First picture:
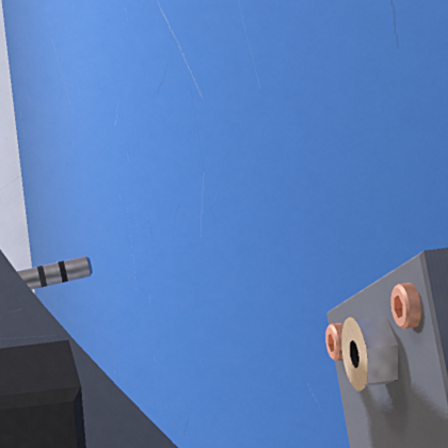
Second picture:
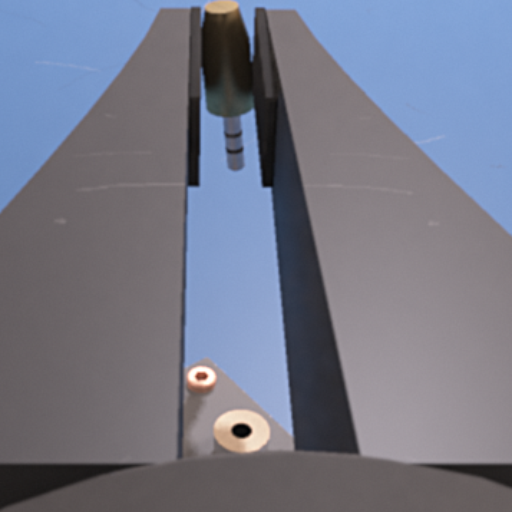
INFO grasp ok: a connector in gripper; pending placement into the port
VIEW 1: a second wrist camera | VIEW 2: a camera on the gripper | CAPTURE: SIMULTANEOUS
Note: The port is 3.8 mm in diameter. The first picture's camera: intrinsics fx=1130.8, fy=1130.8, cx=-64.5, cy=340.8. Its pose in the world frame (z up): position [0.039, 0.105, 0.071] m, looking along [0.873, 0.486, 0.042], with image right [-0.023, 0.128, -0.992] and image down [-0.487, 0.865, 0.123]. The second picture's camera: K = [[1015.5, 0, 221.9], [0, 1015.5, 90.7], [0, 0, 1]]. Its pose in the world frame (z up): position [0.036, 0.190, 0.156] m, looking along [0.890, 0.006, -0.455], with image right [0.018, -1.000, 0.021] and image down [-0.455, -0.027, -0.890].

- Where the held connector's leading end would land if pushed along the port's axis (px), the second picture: (232, 287)
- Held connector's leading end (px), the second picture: (236, 167)
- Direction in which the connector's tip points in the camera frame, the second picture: [0.08, 0.88, 0.46]
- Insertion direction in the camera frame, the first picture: [0.99, -0.12, -0.04]
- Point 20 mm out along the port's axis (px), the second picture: (245, 341)
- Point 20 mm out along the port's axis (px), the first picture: (202, 372)
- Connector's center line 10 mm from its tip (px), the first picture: (31, 278)
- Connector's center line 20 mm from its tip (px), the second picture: (228, 77)
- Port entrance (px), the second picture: (241, 430)
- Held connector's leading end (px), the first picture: (90, 265)

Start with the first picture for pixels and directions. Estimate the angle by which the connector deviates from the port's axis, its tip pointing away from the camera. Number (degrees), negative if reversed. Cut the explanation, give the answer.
-3
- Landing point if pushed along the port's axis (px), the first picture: (269, 242)
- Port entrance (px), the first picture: (354, 354)

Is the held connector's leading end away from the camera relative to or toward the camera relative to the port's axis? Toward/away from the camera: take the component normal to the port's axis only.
Away

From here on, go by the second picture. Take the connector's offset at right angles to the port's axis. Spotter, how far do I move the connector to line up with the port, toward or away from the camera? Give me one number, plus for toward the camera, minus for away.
+39.8 mm
